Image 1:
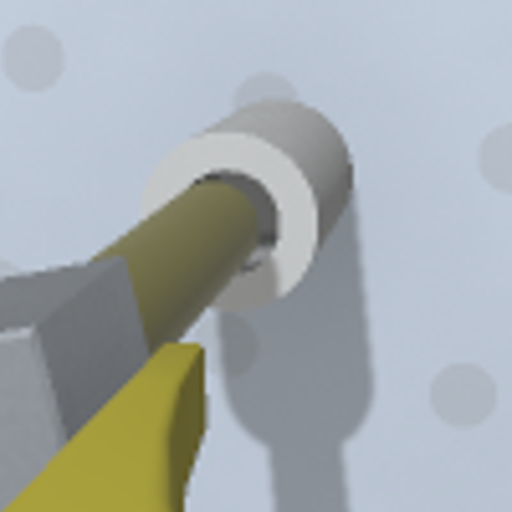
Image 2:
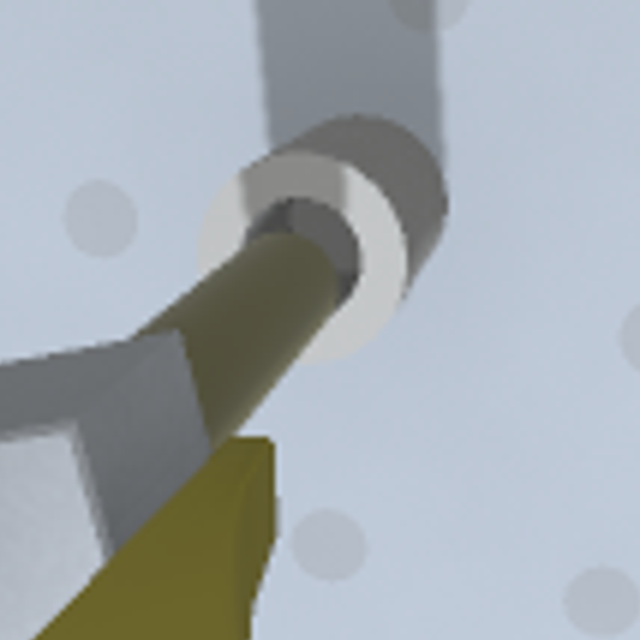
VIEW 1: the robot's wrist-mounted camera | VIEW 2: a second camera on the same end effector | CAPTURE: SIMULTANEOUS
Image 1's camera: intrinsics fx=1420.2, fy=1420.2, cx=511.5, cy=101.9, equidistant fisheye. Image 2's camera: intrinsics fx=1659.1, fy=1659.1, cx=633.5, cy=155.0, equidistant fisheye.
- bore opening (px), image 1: (227, 222)
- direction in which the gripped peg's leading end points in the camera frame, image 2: [0.00, -0.13, 0.99]
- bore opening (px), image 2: (300, 259)
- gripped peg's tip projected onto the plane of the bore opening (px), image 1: (227, 214)
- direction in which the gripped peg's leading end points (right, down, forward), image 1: [0.00, -0.10, 0.99]
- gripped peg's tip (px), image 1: (212, 228)

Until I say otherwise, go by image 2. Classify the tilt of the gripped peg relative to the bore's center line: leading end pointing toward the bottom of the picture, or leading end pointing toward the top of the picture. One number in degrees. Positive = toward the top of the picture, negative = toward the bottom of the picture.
0.0
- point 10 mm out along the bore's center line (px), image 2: (282, 276)

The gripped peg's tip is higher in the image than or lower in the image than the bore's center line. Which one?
lower

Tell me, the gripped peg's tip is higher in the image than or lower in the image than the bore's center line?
lower
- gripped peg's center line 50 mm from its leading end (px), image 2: (156, 413)
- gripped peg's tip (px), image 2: (283, 286)
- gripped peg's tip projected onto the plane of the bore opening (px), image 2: (300, 269)
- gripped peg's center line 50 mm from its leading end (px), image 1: (104, 330)
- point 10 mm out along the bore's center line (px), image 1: (212, 237)
